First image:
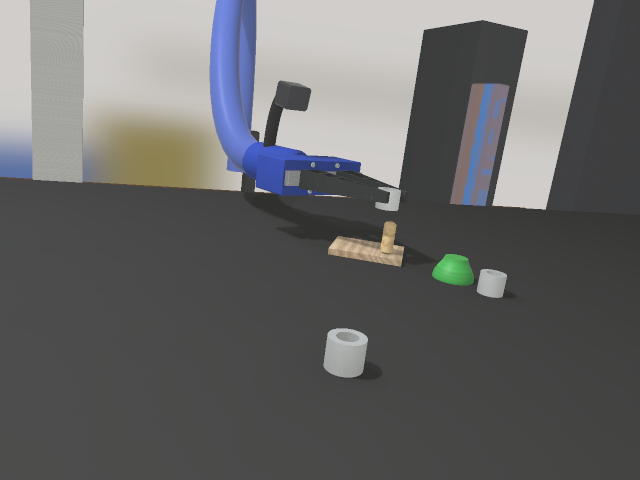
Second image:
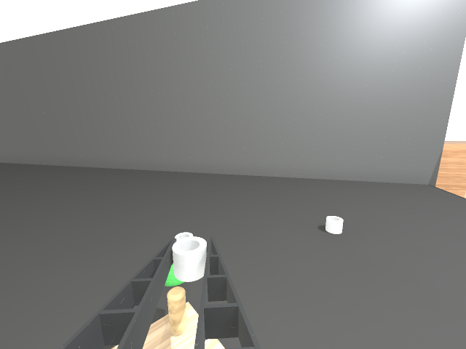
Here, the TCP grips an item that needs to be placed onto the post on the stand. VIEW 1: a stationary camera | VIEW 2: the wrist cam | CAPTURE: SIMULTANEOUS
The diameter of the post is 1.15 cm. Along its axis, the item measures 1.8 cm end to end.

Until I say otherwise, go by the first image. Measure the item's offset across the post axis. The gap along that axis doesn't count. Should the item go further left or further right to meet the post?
right
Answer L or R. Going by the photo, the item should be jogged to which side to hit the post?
R
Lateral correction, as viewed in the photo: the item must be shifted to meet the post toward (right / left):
Right
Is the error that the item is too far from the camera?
No
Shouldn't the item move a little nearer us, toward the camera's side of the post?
No
